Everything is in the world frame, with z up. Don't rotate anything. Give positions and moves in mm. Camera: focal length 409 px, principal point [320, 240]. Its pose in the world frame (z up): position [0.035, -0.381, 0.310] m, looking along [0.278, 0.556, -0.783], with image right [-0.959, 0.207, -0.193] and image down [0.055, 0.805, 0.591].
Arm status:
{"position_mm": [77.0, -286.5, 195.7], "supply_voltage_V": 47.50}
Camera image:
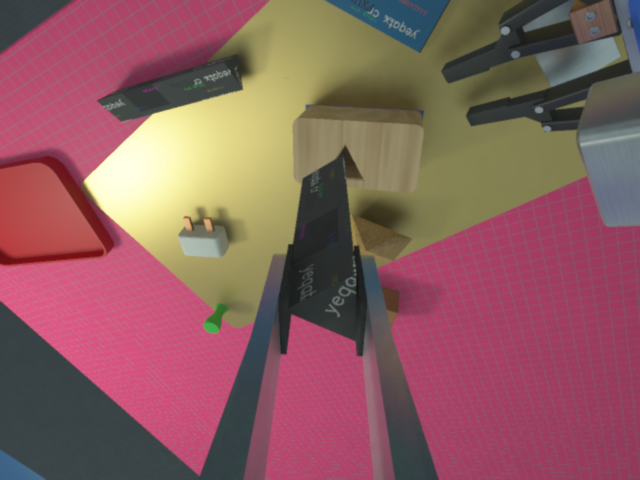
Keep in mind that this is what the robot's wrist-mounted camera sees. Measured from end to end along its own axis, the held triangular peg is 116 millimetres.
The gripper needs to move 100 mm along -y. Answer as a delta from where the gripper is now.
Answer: [0.0, -100.0, 0.0]
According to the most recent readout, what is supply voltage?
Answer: 47.50 V
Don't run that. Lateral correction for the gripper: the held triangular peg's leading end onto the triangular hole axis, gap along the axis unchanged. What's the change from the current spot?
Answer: [3.3, 15.6, 2.0]
